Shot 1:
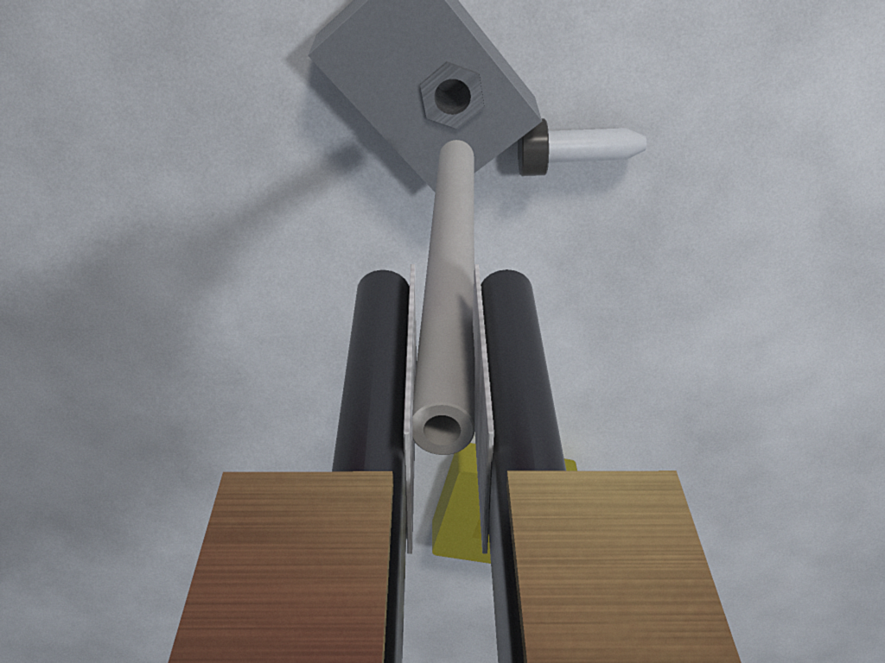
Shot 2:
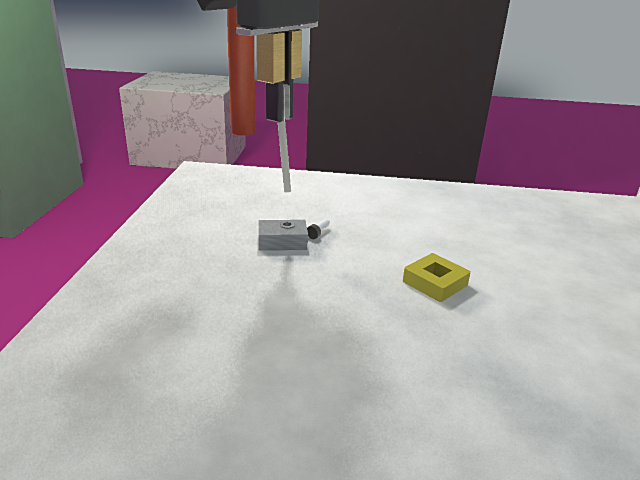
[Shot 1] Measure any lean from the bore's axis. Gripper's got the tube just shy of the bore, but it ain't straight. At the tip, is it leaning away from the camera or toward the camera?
Away
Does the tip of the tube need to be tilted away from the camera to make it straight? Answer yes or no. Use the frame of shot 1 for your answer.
no
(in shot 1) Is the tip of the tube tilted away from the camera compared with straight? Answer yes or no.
yes
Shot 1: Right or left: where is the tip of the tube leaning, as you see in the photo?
right
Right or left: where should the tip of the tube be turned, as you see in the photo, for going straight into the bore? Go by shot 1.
left
